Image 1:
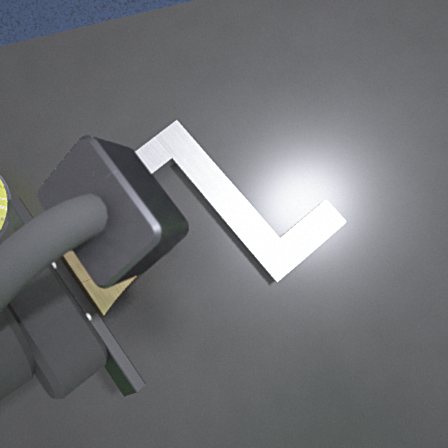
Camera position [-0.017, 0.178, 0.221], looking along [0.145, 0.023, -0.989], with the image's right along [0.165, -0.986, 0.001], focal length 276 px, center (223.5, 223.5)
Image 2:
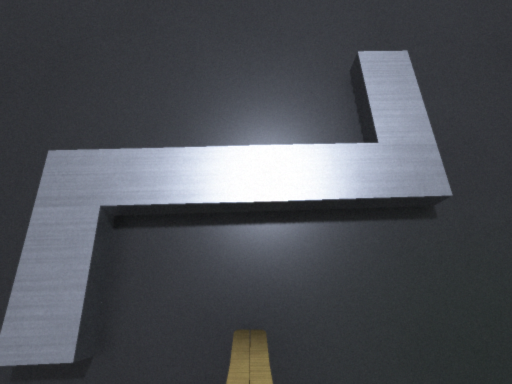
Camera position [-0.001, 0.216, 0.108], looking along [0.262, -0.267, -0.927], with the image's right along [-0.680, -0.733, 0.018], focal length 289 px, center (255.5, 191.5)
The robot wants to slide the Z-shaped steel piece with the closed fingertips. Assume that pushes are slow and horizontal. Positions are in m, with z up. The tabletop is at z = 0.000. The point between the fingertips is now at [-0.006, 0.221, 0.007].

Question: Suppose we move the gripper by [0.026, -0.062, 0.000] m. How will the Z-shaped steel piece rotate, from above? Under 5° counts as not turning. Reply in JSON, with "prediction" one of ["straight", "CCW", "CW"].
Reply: {"prediction": "CCW"}

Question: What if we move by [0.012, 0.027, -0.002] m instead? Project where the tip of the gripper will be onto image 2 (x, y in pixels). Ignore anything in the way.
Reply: [158, 366]
